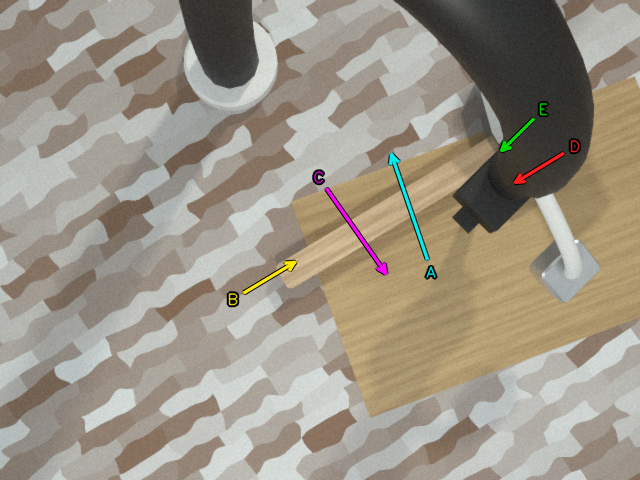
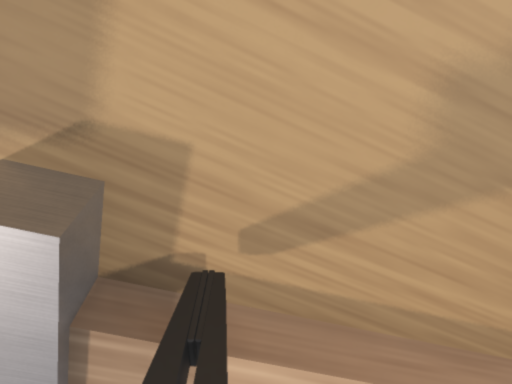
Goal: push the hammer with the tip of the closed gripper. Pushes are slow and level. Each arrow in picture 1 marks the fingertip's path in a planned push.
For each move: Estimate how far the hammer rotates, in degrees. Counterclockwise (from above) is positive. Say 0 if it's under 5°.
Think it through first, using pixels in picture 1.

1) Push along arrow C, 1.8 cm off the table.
Center of mass: (497, 152)
Path: (326, 189) to (385, 272)
Looking along the push, its line passes 15.4 cm right of the center of mass.
Pushing on the right turns it counterclockwise.
Answer: 22
